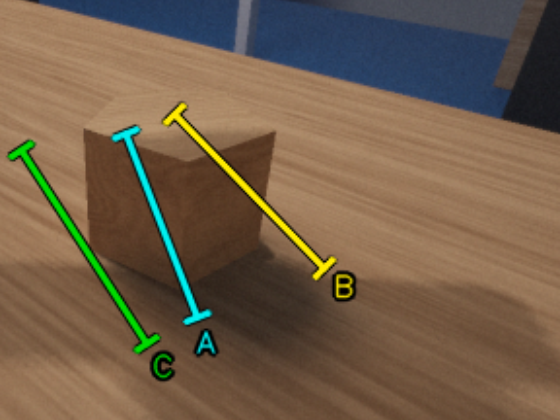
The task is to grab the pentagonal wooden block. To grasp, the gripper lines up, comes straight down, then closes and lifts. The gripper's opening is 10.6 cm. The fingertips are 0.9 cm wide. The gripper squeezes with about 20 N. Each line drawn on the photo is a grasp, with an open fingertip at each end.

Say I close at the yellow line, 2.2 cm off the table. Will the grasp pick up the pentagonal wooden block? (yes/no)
yes
